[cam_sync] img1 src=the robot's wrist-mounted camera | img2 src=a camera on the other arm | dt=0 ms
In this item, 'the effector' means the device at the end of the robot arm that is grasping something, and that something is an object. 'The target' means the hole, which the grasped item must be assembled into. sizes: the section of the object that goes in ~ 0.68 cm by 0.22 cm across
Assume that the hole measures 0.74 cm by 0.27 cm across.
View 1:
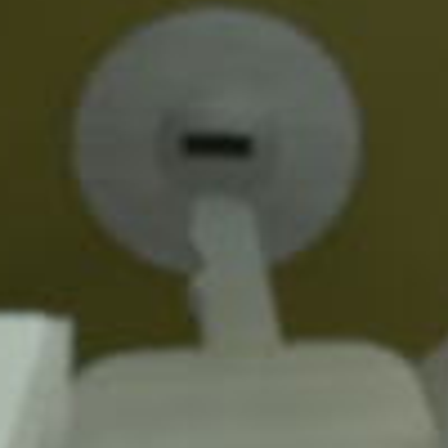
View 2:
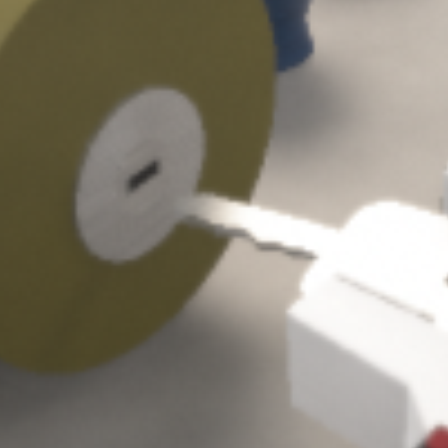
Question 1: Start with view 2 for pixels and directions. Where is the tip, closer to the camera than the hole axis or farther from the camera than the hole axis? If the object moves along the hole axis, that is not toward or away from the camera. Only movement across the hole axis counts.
Farther
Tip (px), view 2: (178, 206)
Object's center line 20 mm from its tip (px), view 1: (230, 313)
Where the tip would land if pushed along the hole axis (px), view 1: (216, 175)
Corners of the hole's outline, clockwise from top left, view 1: (181, 131), (254, 133), (253, 158), (180, 156)

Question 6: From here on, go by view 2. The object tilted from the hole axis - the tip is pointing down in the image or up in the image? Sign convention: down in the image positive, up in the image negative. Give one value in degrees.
6

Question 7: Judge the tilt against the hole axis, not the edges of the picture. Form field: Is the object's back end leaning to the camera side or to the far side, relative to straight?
The back end leans 5° to the far side.

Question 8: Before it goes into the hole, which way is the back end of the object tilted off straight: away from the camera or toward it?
The back end is tilted 5° away from the camera.
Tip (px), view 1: (212, 205)
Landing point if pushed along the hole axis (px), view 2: (146, 192)
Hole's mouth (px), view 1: (217, 144)
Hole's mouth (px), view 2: (143, 175)
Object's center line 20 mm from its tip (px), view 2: (289, 238)
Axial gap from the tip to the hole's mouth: 6.7 mm
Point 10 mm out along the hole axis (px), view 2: (192, 196)

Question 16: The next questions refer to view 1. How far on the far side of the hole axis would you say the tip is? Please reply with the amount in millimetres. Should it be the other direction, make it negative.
3.3

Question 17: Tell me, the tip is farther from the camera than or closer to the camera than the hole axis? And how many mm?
3.3 mm farther
